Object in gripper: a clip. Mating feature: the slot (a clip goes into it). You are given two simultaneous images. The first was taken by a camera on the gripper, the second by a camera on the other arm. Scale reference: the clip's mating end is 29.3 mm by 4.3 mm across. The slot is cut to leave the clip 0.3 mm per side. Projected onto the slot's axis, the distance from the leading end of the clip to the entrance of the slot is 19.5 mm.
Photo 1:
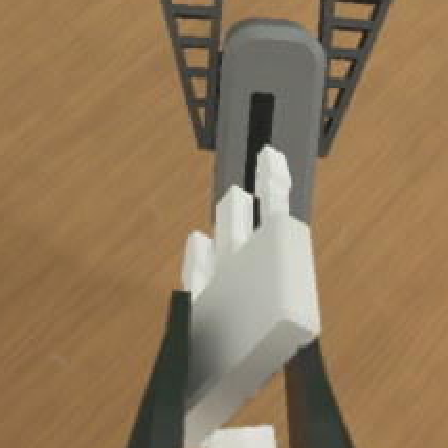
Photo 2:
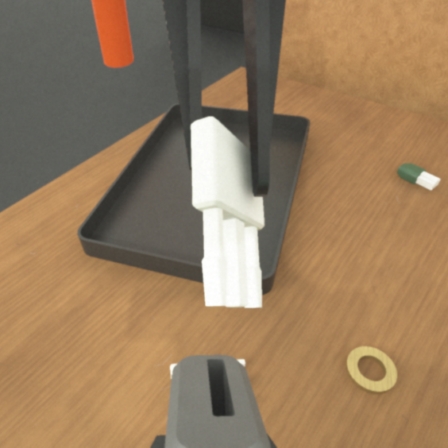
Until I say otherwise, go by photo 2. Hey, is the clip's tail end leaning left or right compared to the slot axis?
Left
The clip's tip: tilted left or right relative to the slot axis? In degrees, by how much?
2 deg right
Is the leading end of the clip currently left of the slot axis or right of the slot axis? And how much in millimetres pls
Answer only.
5 mm right
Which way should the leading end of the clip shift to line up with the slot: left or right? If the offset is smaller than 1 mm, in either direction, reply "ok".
Left
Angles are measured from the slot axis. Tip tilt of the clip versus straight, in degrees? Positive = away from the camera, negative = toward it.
-18°
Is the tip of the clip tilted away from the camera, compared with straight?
No
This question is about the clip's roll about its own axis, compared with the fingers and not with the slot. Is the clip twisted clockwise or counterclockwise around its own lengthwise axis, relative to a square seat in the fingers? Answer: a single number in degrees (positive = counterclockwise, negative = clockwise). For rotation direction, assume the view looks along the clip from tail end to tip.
-31
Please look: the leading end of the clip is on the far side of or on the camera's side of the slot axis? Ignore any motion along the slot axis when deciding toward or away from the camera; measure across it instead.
Far side
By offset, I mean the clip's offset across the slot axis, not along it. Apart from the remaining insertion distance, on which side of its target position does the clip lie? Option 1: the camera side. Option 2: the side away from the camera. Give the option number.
2
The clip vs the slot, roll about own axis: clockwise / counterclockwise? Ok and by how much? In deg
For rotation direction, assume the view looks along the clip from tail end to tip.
31 deg clockwise
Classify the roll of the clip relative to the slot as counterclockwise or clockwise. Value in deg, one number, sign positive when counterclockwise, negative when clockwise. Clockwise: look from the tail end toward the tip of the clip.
-31
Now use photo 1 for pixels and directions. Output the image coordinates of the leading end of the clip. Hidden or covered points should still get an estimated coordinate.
(234, 199)
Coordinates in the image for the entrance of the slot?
(257, 163)
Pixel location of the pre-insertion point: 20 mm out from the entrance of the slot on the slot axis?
(261, 190)
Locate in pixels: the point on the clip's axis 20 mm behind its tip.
(233, 269)
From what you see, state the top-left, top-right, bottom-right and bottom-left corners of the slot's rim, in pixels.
(251, 91), (275, 93), (263, 231), (240, 230)
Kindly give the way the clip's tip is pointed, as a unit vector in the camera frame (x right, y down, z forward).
[-0.08, -0.56, 0.82]
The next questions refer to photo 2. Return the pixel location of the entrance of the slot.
(218, 383)
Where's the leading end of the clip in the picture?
(236, 306)
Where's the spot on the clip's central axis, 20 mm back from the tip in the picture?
(233, 231)
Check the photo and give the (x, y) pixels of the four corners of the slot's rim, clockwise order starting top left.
(206, 359), (223, 358), (235, 416), (212, 416)
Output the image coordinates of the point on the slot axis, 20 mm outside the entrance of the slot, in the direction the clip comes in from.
(218, 307)
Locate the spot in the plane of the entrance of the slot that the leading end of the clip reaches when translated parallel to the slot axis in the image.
(237, 379)
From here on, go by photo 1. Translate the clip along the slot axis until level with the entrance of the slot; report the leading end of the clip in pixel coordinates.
(233, 171)
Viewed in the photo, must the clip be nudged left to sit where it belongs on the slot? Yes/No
No
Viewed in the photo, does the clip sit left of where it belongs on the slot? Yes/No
Yes
